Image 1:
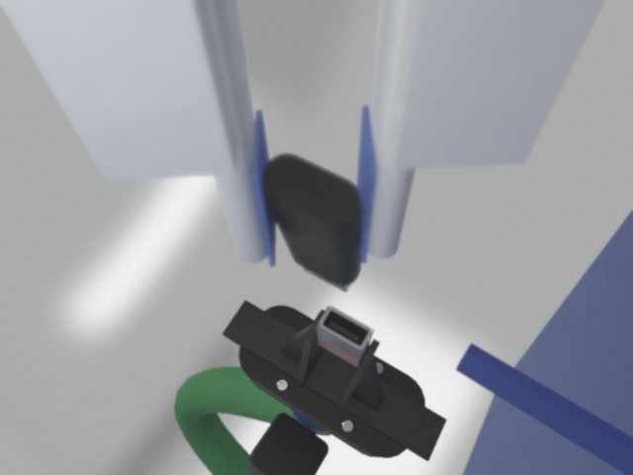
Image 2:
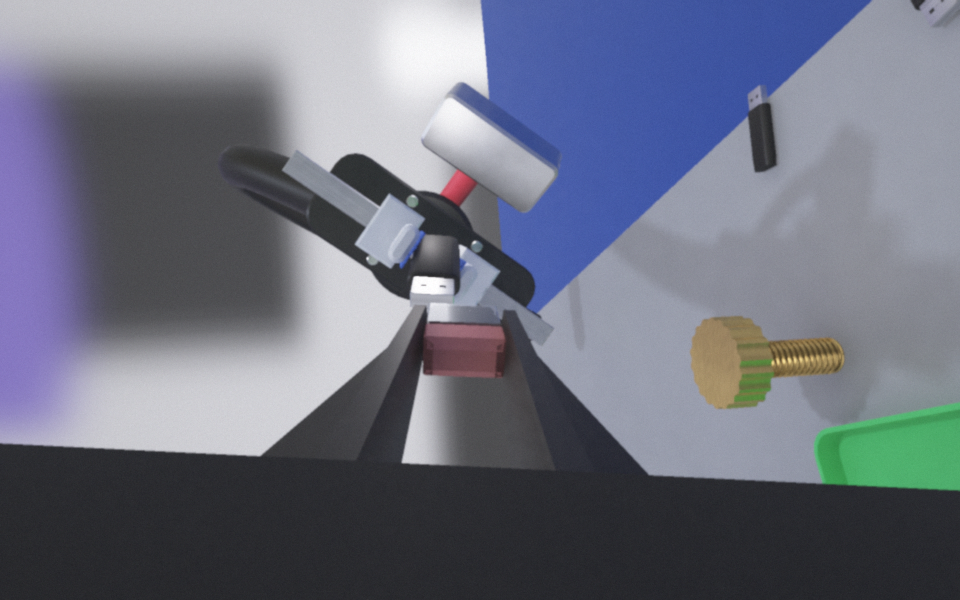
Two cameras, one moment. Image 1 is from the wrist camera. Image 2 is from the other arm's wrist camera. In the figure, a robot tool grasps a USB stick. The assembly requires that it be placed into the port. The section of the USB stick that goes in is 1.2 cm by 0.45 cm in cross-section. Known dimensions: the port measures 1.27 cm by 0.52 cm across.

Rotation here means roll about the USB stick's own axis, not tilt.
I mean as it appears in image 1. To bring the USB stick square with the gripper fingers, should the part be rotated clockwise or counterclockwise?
counterclockwise
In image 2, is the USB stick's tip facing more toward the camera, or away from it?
toward
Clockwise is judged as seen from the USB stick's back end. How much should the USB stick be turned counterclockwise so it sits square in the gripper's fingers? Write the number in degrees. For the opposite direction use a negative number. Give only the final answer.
+31
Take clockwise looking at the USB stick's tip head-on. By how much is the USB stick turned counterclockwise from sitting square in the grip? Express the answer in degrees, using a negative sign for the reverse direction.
+31
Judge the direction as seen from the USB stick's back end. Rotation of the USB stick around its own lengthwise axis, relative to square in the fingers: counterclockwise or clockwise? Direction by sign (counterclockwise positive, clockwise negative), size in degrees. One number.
-31
